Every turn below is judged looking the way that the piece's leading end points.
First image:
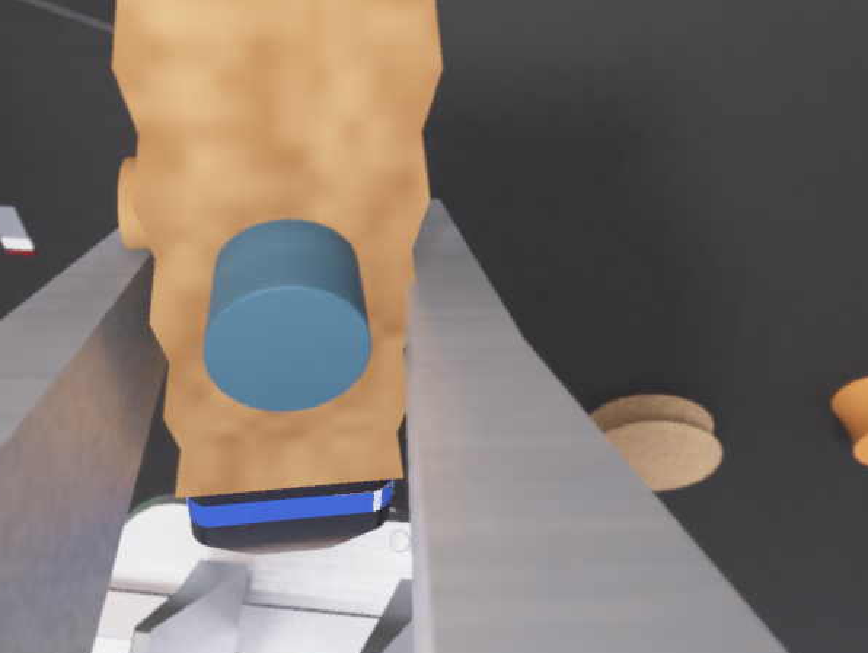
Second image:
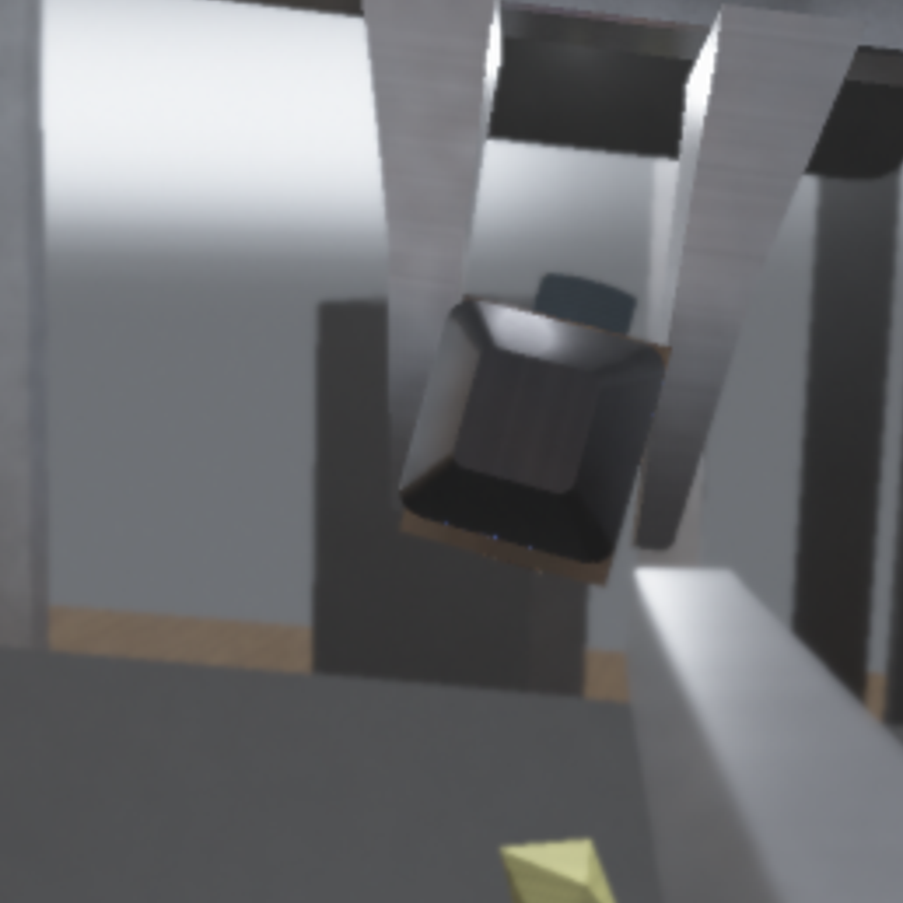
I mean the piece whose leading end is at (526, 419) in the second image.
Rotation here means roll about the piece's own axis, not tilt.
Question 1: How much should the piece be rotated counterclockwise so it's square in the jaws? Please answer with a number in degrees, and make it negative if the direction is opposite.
-7

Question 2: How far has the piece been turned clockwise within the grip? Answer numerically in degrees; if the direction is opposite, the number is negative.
-7
